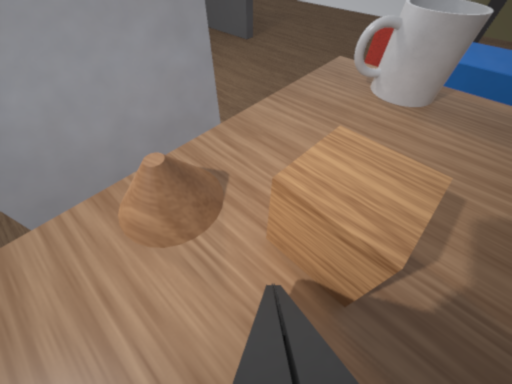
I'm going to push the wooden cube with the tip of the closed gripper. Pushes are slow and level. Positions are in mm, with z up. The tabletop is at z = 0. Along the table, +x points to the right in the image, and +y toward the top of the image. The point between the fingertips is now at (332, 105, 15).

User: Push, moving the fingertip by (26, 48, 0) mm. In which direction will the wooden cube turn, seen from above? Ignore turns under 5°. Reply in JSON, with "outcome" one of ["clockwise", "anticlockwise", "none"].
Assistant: {"outcome": "clockwise"}

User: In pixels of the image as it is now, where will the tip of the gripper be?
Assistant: (309, 219)

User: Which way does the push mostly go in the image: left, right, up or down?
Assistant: up
